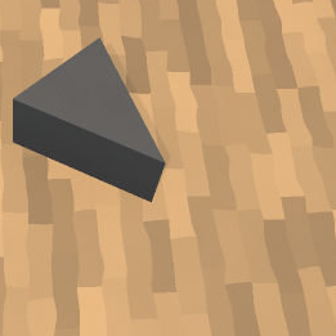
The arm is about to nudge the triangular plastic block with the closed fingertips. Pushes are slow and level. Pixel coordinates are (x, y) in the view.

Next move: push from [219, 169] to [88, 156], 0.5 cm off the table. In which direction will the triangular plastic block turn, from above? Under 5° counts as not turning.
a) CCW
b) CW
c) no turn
b

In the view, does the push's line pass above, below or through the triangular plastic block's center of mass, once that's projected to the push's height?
Below it
